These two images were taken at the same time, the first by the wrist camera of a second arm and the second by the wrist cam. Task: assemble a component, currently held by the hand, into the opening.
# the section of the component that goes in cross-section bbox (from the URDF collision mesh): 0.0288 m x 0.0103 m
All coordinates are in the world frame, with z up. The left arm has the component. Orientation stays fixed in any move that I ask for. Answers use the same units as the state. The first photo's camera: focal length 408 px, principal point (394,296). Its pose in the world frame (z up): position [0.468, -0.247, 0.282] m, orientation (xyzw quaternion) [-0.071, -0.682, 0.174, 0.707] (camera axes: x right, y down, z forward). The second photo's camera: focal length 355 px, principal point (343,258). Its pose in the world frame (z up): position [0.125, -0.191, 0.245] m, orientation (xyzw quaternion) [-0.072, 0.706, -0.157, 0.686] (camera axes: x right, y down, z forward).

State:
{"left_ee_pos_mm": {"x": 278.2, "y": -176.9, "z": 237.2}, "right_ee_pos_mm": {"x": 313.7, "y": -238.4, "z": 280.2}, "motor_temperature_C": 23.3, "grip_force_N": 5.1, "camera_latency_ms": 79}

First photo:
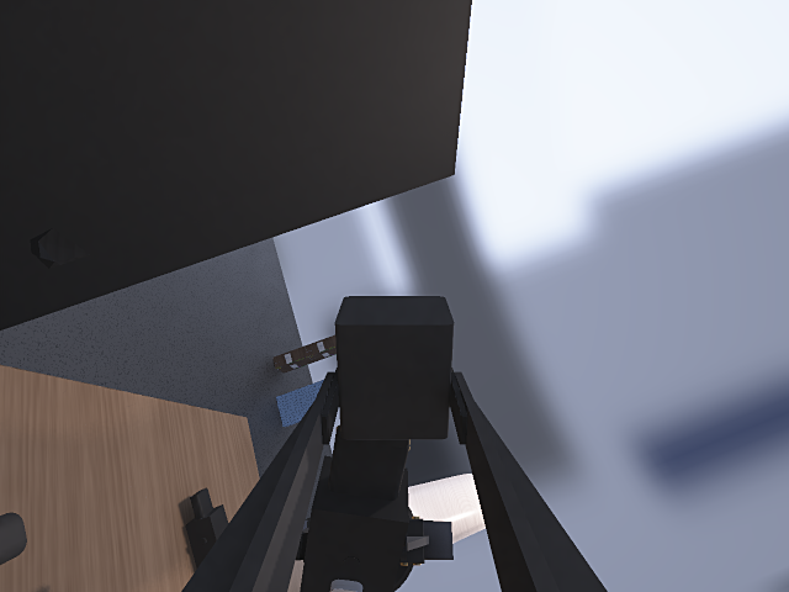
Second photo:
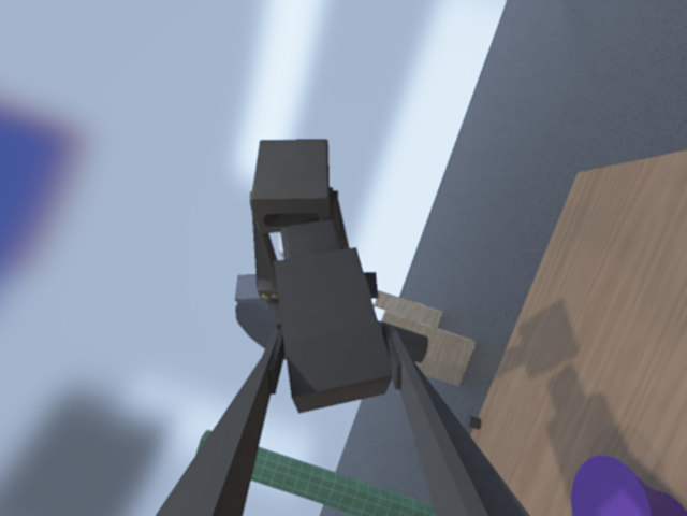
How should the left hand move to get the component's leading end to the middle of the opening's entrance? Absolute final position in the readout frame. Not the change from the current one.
{"x": 281.9, "y": -178.9, "z": 246.9}

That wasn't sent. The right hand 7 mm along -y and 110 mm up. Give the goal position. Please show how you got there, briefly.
Now at {"x": 313.7, "y": -238.4, "z": 280.2}
Move by {"x": 0.0, "y": -7.0, "z": 110.0}
x: 313.7 + 0.0 = 313.7
y: -238.4 - 7.0 = -245.4
z: 280.2 + 110.0 = 390.2
=> {"x": 313.7, "y": -245.4, "z": 390.2}
